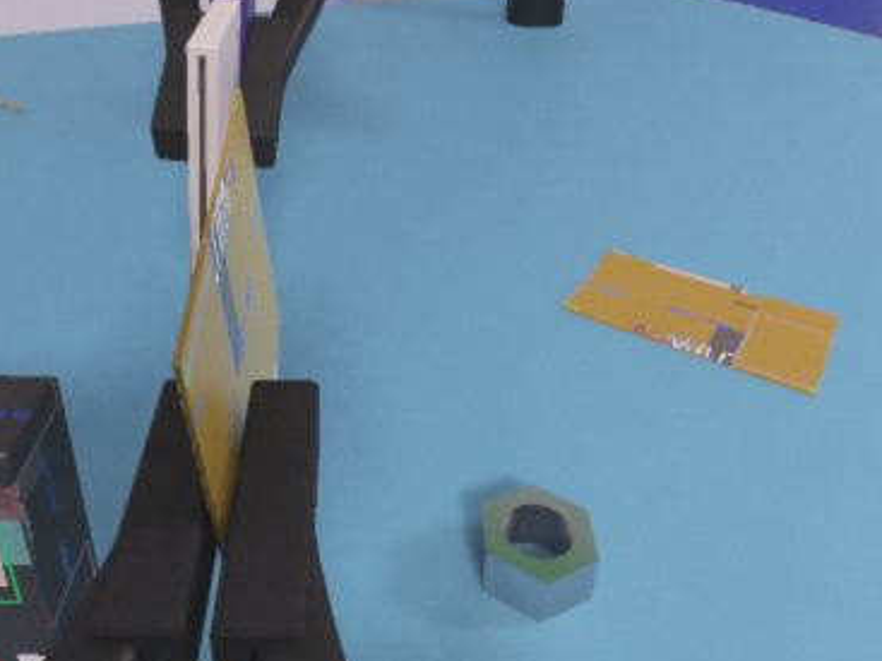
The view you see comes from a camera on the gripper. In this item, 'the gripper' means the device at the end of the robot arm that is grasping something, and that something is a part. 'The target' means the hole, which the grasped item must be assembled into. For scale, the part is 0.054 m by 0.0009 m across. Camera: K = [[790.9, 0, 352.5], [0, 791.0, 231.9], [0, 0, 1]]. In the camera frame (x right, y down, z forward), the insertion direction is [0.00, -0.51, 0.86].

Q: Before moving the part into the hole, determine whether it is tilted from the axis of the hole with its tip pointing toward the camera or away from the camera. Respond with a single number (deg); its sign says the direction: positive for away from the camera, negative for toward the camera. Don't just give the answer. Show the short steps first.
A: If it were straight, the part would be seen about 30° from end-on
It's seen about 27° from end-on
Its tail end leans 30 - 27 = 3° toward the camera, so its tip points away from the camera
Answer: 3
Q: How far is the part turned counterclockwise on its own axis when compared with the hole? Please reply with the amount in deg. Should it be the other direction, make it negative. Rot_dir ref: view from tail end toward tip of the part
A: 11
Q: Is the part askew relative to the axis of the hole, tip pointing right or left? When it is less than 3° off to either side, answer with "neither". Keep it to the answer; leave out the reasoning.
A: neither
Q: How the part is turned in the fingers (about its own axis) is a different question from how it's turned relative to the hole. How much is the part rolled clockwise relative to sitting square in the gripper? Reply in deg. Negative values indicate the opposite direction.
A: -6
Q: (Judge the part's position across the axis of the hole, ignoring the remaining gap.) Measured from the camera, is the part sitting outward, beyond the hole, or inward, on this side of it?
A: Outward
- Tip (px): (259, 213)
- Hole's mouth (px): (202, 182)
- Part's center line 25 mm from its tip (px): (253, 275)
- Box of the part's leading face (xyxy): [237, 95, 278, 314]
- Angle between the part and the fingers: 4°
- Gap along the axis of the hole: 4.0 mm
